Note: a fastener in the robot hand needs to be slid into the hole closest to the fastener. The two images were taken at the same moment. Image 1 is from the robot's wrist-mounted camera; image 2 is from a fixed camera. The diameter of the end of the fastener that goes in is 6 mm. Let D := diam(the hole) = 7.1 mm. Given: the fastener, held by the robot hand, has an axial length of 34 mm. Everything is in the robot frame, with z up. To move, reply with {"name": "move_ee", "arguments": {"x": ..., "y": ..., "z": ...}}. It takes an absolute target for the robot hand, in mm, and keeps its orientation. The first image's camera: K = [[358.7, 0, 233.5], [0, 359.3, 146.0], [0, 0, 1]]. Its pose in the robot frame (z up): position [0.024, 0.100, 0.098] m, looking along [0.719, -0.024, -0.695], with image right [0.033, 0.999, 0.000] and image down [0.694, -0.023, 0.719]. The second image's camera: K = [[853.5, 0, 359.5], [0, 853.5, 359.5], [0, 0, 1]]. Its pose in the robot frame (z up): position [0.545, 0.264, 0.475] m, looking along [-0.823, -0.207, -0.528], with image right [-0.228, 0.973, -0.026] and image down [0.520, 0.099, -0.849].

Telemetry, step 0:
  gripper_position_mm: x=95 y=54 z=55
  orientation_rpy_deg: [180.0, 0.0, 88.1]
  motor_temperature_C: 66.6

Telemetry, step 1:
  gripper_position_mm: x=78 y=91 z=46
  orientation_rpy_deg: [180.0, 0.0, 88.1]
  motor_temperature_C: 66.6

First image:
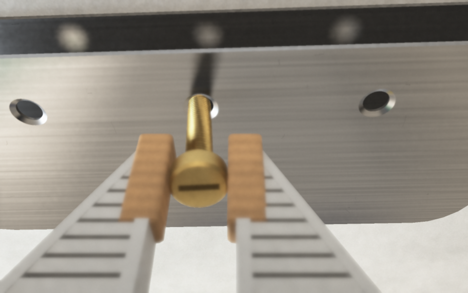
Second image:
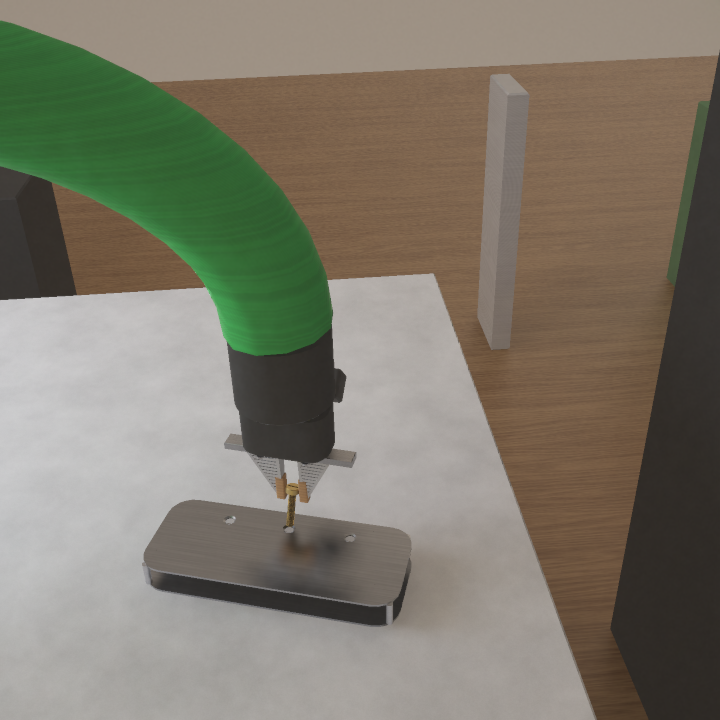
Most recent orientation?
[180.0, 0.0, 88.1]

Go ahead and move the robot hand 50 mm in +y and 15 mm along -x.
{"name": "move_ee", "arguments": {"x": 63, "y": 141, "z": 46}}

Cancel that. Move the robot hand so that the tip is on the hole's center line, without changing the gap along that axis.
{"name": "move_ee", "arguments": {"x": 81, "y": 91, "z": 46}}
